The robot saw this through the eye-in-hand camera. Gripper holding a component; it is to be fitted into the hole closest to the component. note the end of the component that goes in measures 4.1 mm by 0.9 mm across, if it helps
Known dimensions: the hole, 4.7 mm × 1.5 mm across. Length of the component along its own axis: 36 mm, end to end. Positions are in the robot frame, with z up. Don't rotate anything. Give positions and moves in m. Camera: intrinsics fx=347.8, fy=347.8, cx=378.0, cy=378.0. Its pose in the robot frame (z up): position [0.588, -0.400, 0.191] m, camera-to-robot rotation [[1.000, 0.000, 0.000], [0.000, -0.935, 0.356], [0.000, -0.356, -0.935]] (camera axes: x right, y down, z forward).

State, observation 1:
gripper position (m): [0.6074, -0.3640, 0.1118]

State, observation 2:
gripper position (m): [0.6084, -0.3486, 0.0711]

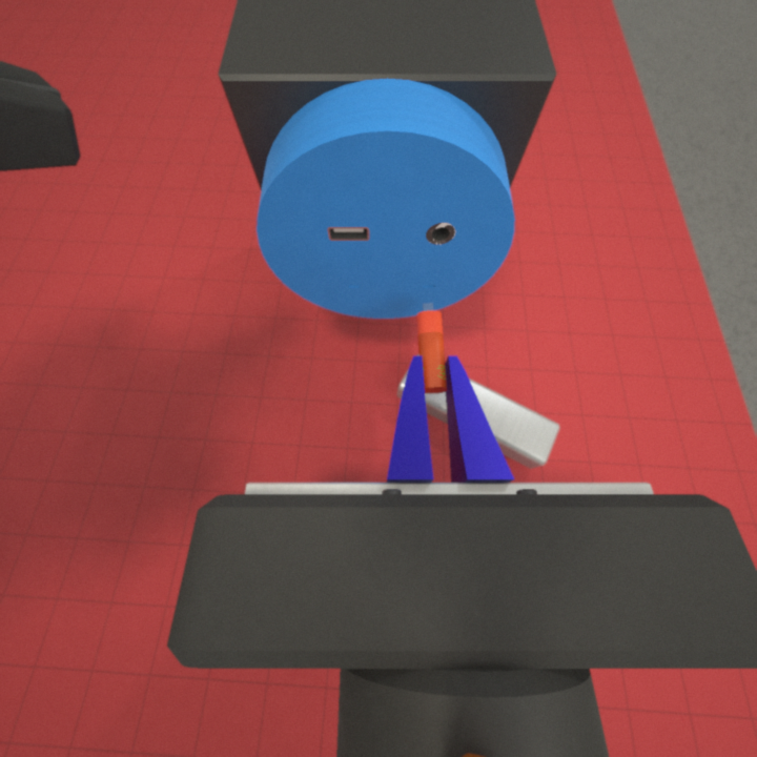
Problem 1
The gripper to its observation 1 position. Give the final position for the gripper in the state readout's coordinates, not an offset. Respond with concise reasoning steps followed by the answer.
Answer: Now at [0.6084, -0.3486, 0.0711]
Move by [-0.0010, -0.0154, 0.0407]
x: 0.6084 - 0.0010 = 0.6074
y: -0.3486 - 0.0154 = -0.3640
z: 0.0711 + 0.0407 = 0.1118
=> [0.6074, -0.3640, 0.1118]
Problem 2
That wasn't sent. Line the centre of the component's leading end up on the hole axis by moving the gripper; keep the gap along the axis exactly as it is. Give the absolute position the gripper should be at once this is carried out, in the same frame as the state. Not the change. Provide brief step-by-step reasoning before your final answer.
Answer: Now at [0.6084, -0.3486, 0.0711]
Move by [0.0005, 0.0000, 0.0015]
x: 0.6084 + 0.0005 = 0.6089
y: -0.3486 + 0.0000 = -0.3486
z: 0.0711 + 0.0015 = 0.0726
=> [0.6089, -0.3486, 0.0726]
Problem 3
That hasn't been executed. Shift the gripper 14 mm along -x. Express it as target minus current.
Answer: [-0.0140, 0.0000, 0.0000]
